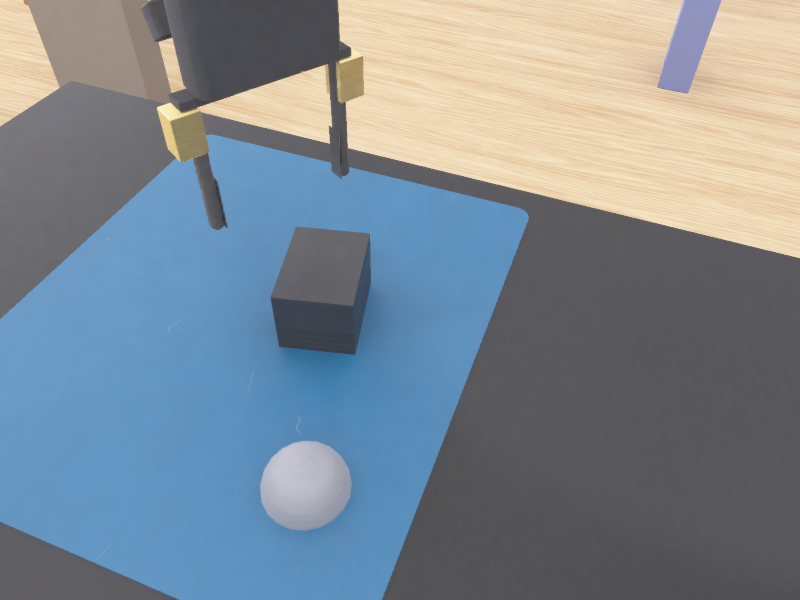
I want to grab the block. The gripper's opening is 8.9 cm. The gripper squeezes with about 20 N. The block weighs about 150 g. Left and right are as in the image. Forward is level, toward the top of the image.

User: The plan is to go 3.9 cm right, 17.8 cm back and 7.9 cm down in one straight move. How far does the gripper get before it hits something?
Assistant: About 4.8 cm
